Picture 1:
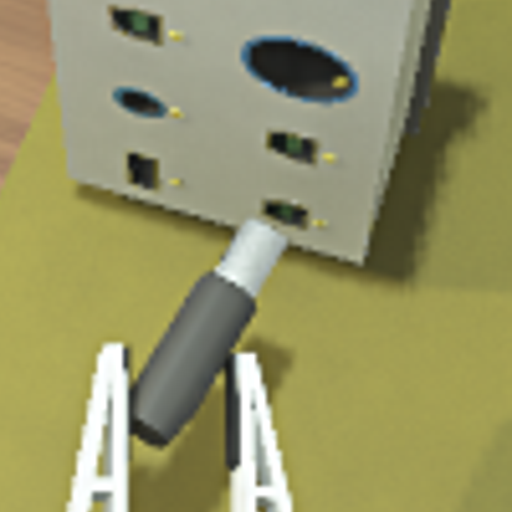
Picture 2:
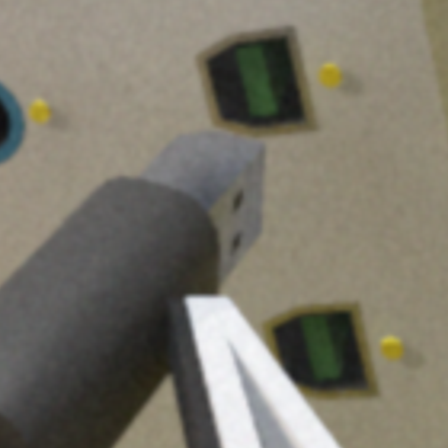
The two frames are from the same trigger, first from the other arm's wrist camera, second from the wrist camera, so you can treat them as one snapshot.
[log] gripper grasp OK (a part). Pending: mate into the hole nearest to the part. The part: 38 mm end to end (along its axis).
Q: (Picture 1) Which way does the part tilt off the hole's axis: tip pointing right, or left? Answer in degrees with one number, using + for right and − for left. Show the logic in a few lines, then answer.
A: Tip at (263, 233)
30 mm back along its center line: (170, 387)
If it were straight, that would be at (207, 403)
The difference has a component of 39.6 px left
At about 6.47 px/mm, that's 39.6 / 6.47 = 6.1 mm
Its tail end leans asin(6.1 / 30) = 12° that way, so its tip points right
Final answer: 12
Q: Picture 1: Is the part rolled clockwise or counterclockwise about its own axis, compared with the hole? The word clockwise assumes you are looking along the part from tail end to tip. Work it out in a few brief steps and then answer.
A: Across its tip, its midline runs from (244, 220) to (282, 245)
Matched to the hole, that would run from (243, 223) to (283, 243)
So it's rolled about 16° clockwise
Final answer: clockwise
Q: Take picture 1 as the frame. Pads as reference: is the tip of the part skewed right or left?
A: right
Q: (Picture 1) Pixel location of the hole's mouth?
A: (291, 146)
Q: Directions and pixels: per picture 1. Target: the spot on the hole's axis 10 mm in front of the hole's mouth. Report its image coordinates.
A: (274, 199)
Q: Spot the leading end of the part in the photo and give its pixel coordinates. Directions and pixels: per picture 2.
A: (220, 176)
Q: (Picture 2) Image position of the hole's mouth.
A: (254, 84)
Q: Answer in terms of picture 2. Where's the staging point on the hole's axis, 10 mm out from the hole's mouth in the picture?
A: (232, 134)
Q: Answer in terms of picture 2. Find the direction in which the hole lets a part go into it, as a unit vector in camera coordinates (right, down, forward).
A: [0.32, -0.34, 0.88]
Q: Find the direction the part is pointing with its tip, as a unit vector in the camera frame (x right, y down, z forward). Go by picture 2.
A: [0.50, -0.36, 0.79]
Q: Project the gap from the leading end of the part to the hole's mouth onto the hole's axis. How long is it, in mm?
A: 16.0 mm
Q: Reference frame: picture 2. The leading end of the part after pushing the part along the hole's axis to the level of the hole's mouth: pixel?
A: (256, 93)
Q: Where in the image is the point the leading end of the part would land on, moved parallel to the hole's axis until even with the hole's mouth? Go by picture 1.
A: (291, 148)
